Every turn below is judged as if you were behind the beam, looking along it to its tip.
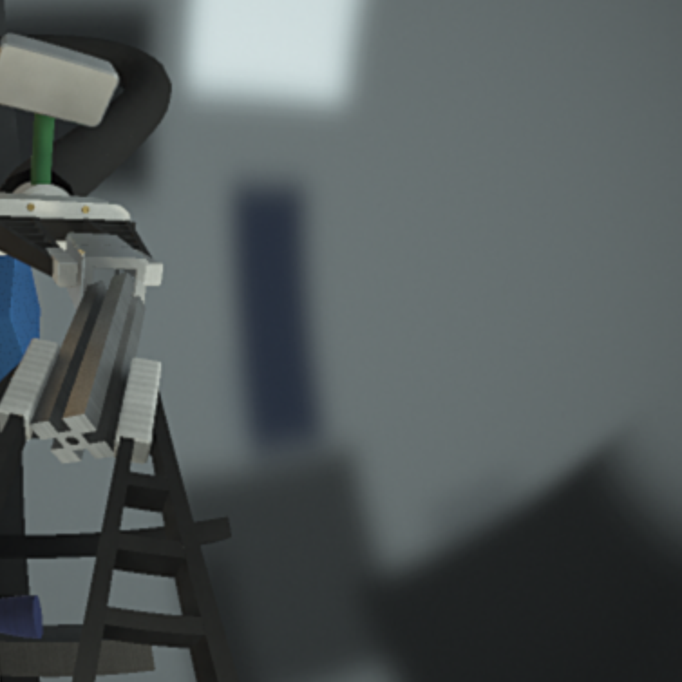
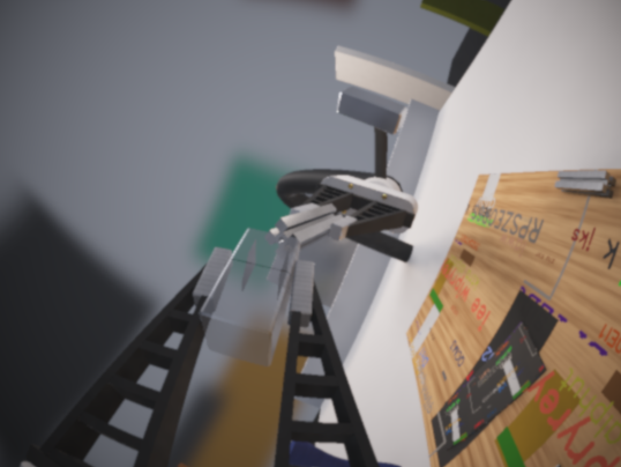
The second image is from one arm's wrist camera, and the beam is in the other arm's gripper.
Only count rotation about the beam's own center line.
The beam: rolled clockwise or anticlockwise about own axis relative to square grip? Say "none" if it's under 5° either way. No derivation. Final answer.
Anticlockwise
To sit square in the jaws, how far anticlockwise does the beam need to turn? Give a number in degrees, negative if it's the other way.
-31
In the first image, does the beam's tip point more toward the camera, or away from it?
Away
